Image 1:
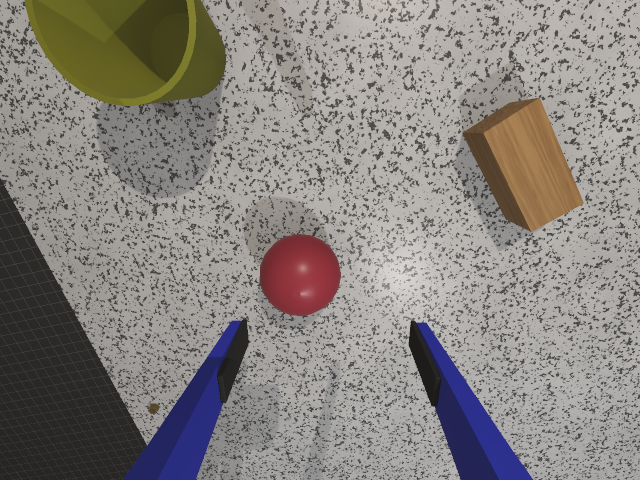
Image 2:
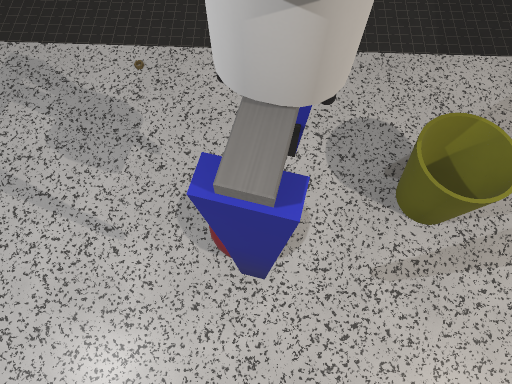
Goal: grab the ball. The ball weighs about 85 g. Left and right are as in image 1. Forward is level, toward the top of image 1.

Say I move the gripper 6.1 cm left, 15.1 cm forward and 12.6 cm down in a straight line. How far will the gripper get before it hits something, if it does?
About 13.3 cm
